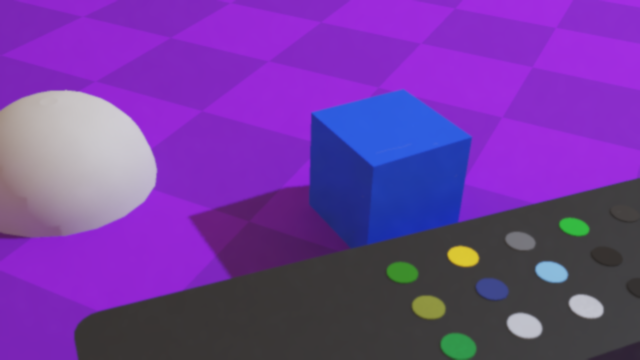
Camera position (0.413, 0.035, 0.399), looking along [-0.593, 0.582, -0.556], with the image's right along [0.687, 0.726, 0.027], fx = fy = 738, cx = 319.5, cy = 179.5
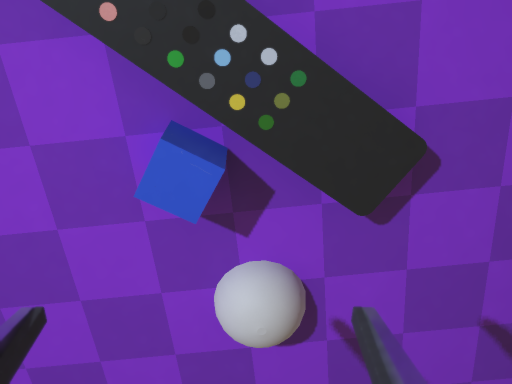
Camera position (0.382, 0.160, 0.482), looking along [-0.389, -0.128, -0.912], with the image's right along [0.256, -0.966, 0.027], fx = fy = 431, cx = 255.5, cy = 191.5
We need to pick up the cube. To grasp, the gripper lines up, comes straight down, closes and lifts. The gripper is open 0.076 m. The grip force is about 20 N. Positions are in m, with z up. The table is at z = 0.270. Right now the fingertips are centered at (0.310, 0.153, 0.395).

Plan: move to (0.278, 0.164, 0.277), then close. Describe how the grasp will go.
It slips out as the fingers close.

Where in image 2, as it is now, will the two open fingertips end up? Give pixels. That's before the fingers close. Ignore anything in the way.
(116, 206) and (261, 207)

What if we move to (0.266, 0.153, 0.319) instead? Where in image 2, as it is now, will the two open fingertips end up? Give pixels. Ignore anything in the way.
(111, 276) and (279, 276)

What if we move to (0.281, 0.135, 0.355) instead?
(139, 311) and (346, 311)

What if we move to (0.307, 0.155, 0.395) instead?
(36, 320) and (339, 320)

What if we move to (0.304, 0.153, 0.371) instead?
(78, 275) and (326, 275)

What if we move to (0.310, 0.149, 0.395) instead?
(65, 316) and (368, 316)
